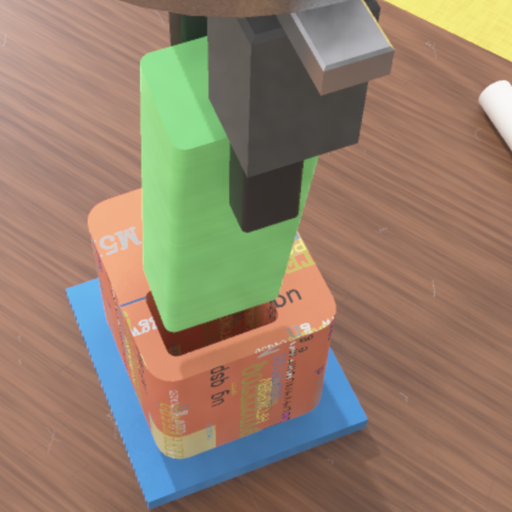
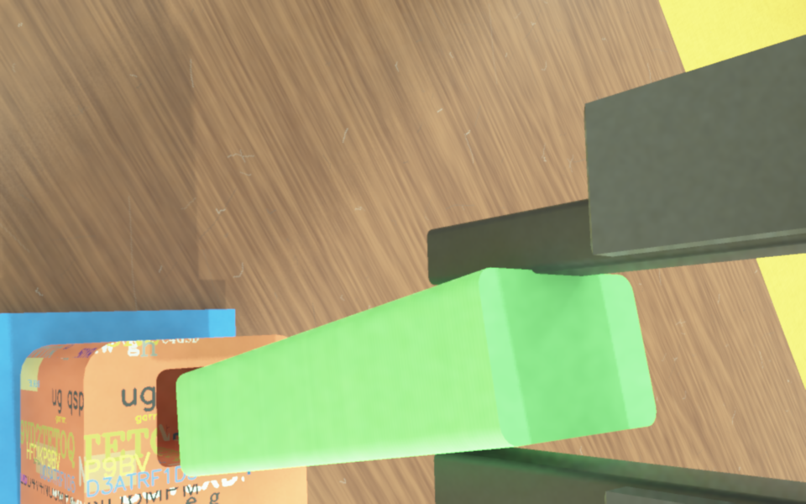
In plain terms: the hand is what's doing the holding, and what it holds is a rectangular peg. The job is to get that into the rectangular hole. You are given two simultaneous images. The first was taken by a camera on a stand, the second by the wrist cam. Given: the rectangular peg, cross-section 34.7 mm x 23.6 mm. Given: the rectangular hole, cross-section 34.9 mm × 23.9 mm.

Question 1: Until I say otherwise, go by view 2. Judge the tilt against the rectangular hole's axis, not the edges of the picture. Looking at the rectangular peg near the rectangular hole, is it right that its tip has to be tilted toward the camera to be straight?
Yes

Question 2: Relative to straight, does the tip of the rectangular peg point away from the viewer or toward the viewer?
away

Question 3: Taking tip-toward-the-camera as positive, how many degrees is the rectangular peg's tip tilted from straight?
-2.3 degrees

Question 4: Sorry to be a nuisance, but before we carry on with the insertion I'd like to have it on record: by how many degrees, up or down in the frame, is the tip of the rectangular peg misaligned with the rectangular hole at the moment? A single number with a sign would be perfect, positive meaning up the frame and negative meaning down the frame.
-8.6°

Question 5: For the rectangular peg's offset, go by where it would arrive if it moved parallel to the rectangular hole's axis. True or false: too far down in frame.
True

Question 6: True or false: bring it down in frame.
False
